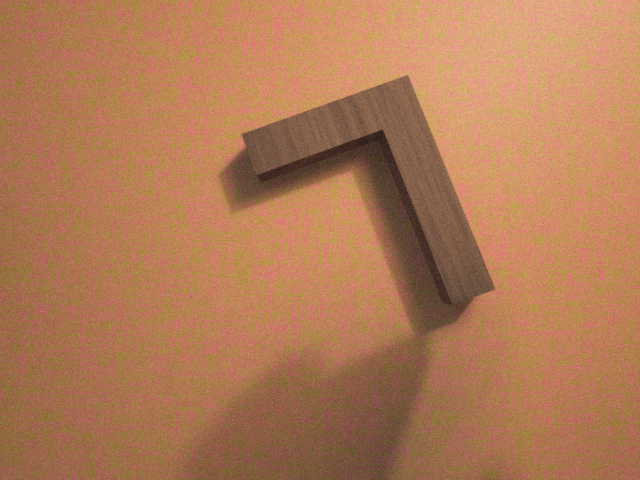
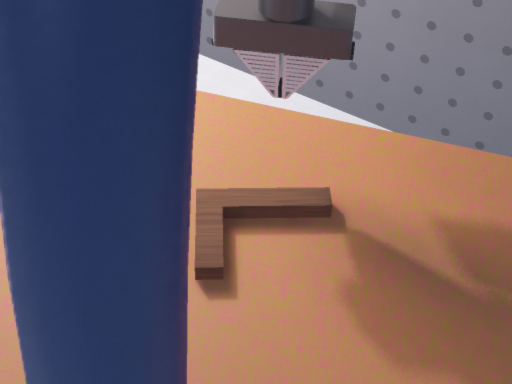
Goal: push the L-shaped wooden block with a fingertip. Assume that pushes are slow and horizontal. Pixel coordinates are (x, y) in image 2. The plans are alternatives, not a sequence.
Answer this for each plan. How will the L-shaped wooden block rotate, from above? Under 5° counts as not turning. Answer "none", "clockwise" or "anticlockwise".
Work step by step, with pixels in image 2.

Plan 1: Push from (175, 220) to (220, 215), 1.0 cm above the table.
Center of mass: (244, 216)
Looking along the push, its line passes 0.2 cm left of the center of mass.
That leaves almost no lever to turn it.
Answer: none

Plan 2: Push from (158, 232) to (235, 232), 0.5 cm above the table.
Center of mass: (244, 216)
Looking along the push, its line passes 1.6 cm right of the center of mass.
Pushing on the right turns it counterclockwise.
Answer: anticlockwise

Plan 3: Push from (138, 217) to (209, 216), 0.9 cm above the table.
Center of mass: (244, 216)
Looking along the push, its line passes 0.1 cm right of the center of mass.
That leaves almost no lever to turn it.
Answer: none
